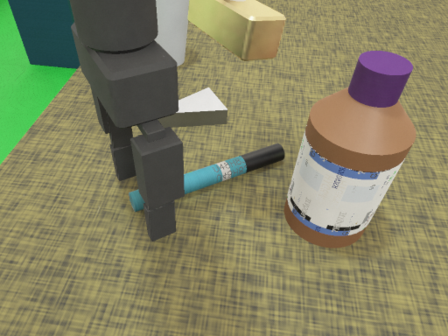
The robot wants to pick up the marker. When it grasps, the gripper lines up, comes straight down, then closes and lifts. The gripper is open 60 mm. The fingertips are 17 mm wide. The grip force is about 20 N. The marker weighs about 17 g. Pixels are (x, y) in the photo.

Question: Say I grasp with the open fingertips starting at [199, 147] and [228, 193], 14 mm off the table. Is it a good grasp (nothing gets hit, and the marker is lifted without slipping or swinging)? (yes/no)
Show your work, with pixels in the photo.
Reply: Way in: clear.
The fingers overlap it by 2 mm from their tips.
They meet a corner or a slope.
That's too steep for friction to hold.
Answer: no
